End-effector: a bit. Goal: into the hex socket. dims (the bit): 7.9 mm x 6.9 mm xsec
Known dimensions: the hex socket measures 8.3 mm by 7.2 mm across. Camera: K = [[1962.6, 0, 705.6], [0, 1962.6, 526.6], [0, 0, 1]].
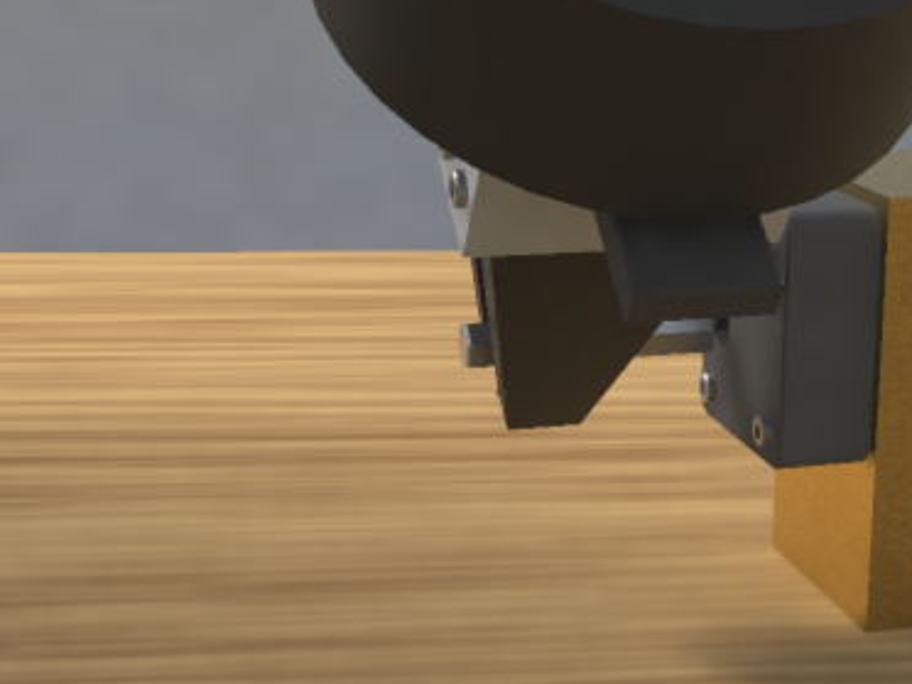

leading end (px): (708, 330)
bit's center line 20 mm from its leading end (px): (588, 338)
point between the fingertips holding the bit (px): (527, 370)
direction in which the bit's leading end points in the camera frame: [0.94, -0.09, 0.32]
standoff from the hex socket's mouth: 2.8 mm
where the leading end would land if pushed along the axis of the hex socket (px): (724, 329)

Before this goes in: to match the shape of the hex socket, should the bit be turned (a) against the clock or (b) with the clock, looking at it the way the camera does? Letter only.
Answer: a

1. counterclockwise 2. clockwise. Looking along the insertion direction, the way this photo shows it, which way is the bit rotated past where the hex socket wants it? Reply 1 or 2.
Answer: 2
